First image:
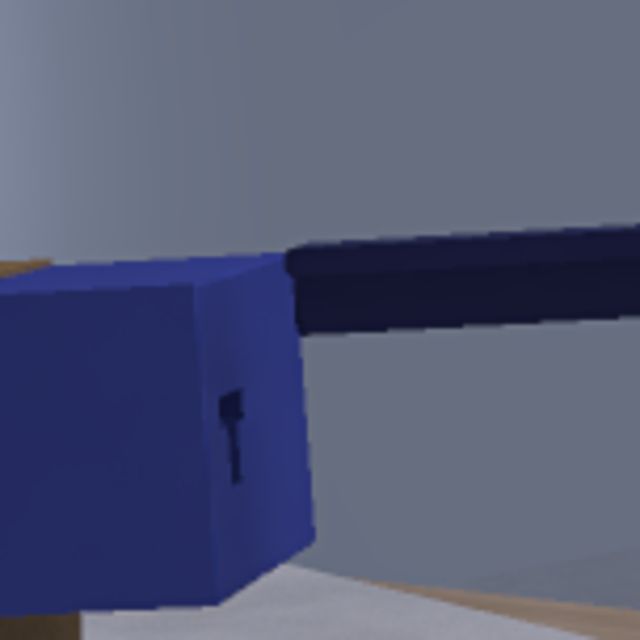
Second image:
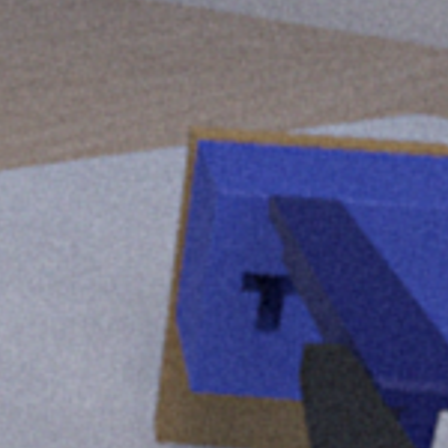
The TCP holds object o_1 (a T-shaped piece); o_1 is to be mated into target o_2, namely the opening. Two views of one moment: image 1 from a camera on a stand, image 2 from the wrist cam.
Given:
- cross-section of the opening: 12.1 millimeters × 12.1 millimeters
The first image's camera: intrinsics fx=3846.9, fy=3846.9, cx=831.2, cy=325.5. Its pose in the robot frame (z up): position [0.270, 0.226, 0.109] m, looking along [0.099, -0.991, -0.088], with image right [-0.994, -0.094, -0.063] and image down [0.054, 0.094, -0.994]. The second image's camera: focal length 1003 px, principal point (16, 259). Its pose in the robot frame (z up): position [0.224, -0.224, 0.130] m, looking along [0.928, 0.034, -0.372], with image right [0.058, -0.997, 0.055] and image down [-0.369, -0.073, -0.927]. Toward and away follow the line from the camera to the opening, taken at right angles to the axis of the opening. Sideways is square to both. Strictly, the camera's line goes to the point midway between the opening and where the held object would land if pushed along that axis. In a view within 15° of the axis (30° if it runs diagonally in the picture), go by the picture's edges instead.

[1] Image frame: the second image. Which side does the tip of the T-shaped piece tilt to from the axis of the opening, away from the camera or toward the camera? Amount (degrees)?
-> 0.0 deg
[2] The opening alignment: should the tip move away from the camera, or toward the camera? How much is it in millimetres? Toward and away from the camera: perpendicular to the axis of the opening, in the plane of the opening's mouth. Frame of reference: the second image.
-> away, 15.9 mm
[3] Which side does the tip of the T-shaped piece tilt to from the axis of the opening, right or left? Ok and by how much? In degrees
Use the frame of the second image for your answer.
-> 0.0 deg
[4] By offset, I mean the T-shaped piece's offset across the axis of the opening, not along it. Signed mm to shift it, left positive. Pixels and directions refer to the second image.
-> 10.3 mm
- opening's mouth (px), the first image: (233, 438)
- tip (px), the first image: (295, 290)
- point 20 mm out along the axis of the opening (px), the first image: (382, 430)
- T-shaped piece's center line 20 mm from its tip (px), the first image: (446, 282)
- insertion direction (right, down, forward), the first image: [-0.99, 0.05, 0.10]
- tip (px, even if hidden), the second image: (298, 227)
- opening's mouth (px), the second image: (271, 303)
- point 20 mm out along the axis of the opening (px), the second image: (291, 352)
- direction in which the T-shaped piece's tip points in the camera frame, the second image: [0.06, -0.37, 0.93]
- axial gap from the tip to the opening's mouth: 9.8 mm
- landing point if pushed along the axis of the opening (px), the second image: (287, 208)
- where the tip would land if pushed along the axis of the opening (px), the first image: (222, 294)
